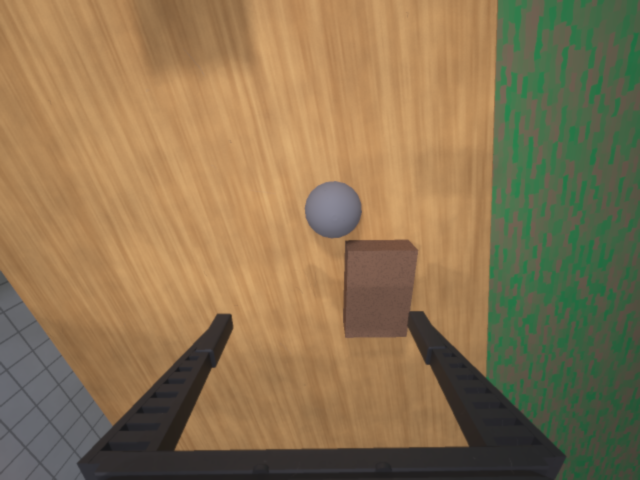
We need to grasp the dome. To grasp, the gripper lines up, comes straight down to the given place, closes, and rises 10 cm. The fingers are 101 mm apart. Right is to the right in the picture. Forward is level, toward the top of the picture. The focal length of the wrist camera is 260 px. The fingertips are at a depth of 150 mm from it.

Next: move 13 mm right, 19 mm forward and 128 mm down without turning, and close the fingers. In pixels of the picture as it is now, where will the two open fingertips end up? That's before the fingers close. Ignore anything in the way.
(282, 223) and (382, 222)

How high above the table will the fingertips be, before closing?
7 mm

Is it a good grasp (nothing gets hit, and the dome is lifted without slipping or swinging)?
Yes

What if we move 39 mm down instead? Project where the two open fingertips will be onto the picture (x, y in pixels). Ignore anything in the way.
(249, 285) and (390, 284)

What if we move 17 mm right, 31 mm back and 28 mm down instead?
(273, 330) and (413, 328)

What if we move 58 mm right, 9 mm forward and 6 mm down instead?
(333, 301) and (505, 299)

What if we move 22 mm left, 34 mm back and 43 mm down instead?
(225, 321) and (356, 319)

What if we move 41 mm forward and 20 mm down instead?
(235, 242) and (405, 240)

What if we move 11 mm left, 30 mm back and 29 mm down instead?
(234, 328) and (374, 326)

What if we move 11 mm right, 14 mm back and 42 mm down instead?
(267, 299) and (401, 298)
